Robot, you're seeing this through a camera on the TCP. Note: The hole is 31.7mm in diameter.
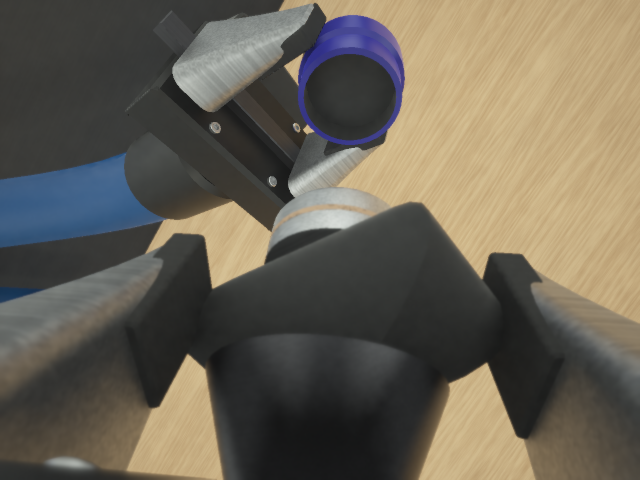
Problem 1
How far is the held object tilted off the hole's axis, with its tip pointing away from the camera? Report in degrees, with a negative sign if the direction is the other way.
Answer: 0
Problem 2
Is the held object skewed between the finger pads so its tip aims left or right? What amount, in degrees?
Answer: Right, 1 degree
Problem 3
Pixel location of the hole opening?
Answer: [349, 101]
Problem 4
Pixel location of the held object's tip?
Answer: [339, 234]
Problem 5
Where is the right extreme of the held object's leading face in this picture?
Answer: [402, 239]
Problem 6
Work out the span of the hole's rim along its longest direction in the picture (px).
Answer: 92 px
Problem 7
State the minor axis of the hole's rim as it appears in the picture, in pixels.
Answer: 86 px
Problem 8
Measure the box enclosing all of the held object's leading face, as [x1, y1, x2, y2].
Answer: [278, 187, 402, 271]
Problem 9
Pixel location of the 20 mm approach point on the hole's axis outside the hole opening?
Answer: [347, 134]
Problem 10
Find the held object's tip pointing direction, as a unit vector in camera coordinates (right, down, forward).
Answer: [0.09, -0.76, 0.65]
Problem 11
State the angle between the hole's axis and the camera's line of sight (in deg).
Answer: 29 degrees
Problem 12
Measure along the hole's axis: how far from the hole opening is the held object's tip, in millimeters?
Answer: 61 mm
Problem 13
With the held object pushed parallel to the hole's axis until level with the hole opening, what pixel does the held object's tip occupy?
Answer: [349, 101]
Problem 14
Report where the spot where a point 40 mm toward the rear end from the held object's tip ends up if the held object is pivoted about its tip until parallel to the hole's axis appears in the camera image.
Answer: [326, 412]
